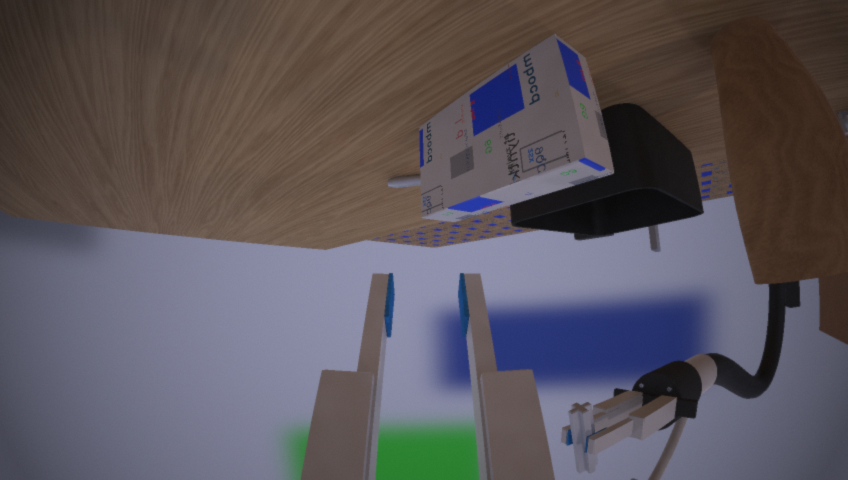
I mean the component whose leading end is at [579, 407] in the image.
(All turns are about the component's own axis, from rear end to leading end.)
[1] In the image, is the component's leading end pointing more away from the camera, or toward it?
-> toward
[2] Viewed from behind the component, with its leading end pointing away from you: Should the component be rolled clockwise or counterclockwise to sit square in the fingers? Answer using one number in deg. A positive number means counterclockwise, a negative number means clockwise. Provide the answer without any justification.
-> -18
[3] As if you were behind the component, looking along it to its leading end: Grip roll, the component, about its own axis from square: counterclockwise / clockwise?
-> counterclockwise
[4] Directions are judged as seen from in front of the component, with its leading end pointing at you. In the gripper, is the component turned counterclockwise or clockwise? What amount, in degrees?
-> clockwise, 18 degrees
